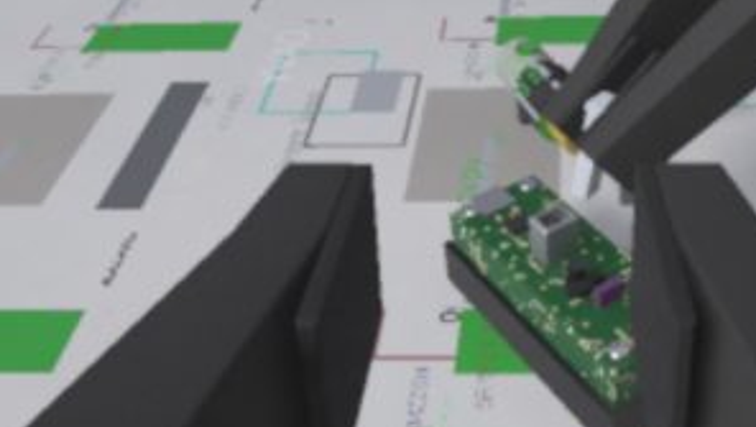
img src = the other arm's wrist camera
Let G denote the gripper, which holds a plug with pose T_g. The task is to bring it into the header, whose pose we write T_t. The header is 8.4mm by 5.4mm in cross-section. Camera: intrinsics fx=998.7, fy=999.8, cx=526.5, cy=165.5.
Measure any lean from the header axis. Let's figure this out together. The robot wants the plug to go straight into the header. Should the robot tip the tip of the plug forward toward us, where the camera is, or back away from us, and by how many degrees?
Back away from us, 5 degrees.

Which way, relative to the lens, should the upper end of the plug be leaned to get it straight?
Toward the lens

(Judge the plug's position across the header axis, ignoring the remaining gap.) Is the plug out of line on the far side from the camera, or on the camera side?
On the far side from the camera, 8.0 mm.

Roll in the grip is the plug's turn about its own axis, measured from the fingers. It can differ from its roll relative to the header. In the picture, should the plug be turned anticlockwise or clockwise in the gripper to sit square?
clockwise

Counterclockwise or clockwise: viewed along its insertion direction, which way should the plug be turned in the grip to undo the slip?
It should be turned clockwise in the grip.

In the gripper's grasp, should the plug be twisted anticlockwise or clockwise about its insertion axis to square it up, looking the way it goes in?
Clockwise

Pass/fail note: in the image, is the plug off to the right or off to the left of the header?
Off to the right

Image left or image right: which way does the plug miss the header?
Image right

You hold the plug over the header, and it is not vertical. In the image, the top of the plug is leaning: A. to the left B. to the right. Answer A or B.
B

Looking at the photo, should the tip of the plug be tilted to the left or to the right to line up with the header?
To the right.
